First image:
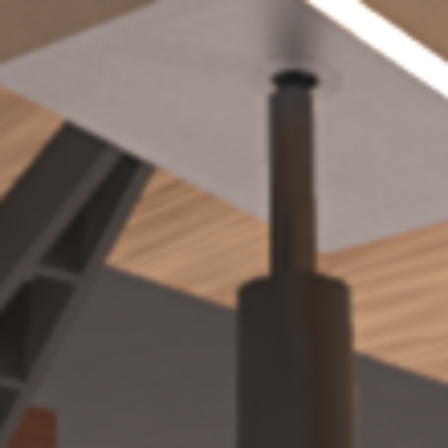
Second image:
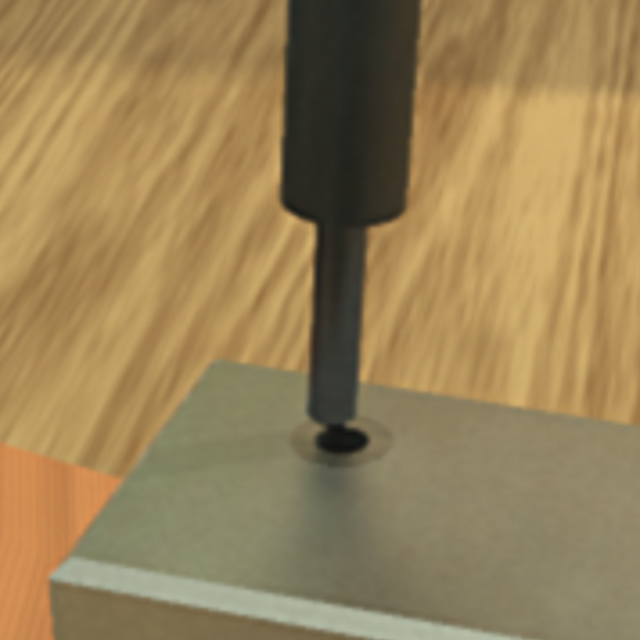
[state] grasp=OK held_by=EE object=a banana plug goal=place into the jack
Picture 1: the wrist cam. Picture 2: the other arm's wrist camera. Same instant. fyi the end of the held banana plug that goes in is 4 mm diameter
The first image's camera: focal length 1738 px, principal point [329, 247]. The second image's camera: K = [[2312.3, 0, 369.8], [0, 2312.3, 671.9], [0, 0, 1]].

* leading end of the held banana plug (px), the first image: [290, 92]
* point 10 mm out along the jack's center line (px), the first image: [290, 187]
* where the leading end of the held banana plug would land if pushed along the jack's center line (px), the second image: [331, 437]
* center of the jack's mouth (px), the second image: [341, 440]
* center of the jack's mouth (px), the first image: [295, 80]
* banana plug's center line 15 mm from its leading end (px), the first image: [293, 257]
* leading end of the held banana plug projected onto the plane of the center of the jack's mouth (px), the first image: [291, 75]
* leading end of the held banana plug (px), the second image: [331, 419]
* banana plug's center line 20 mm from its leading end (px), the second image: [344, 175]
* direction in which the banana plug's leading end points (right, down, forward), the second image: [-0.06, 0.82, 0.57]
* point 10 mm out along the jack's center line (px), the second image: [341, 325]
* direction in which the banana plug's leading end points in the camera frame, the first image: [-0.03, -0.93, 0.37]
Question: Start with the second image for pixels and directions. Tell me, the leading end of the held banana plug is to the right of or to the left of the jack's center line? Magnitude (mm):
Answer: 0.8 mm left
